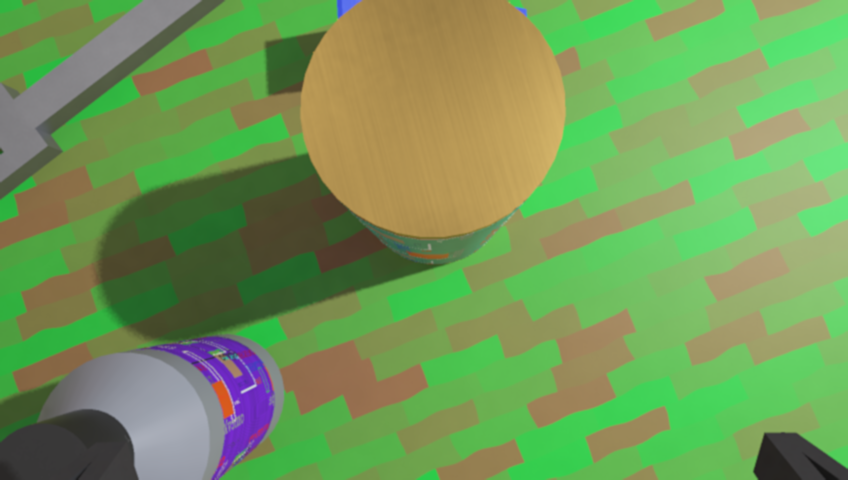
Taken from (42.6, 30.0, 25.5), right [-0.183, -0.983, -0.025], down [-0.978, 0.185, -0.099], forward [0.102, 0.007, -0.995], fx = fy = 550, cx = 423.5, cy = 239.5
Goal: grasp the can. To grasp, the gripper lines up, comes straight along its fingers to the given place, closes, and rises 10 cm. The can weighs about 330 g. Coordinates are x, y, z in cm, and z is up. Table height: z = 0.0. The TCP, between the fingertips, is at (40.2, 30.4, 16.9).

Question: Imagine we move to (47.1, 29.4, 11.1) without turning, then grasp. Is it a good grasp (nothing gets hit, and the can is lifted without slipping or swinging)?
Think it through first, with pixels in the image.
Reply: Open fingertips: (253, 129) and (603, 119)
Their height above the table: 11.1 cm
Way in: clear.
The fingers overlap it by 1.5 cm from their tips.
Width at the pads: 6.5 cm
Once gripped, the pads press on it head-on.
Weight: about 330 g
Center of mass: (433, 163)
The pads can hold that.
Answer: Yes.
